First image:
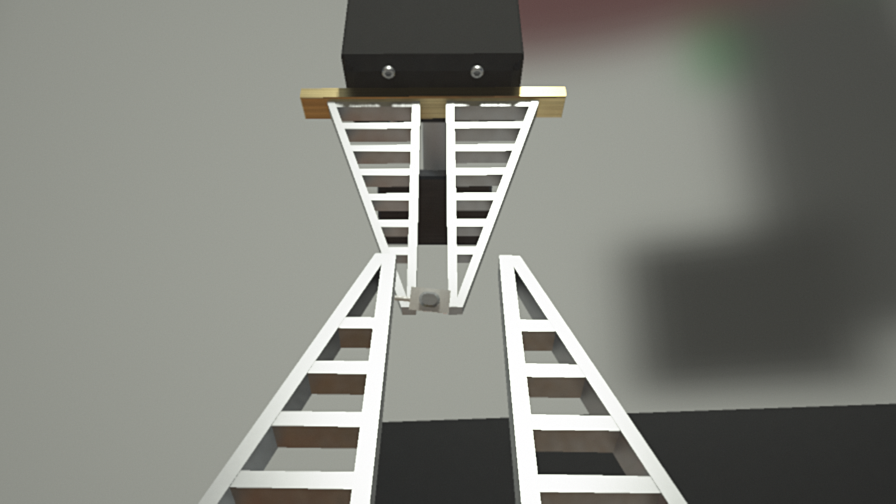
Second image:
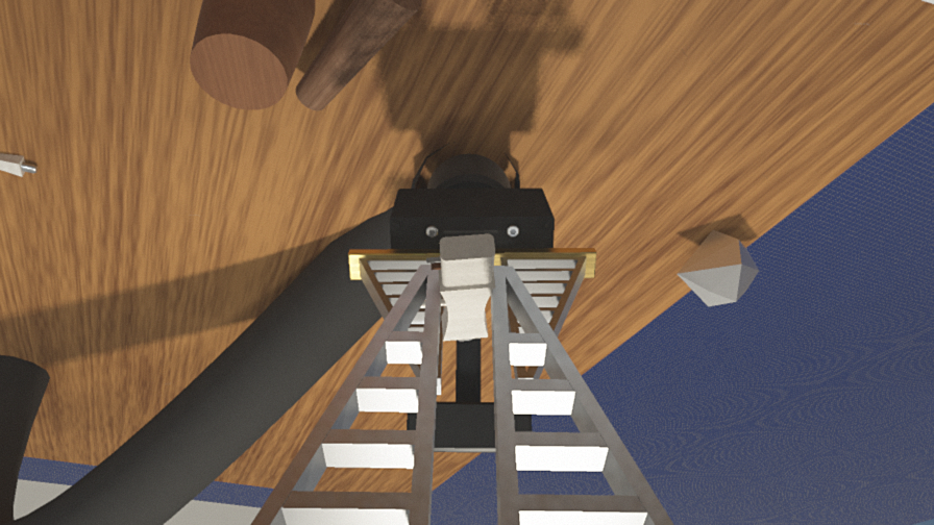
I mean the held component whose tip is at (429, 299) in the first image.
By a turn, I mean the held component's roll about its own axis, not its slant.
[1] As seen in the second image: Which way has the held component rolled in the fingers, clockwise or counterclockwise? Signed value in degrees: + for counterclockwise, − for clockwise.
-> 6.0
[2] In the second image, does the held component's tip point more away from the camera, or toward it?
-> away
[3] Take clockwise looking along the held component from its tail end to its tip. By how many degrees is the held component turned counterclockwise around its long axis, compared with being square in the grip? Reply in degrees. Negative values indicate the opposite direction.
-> 6.0
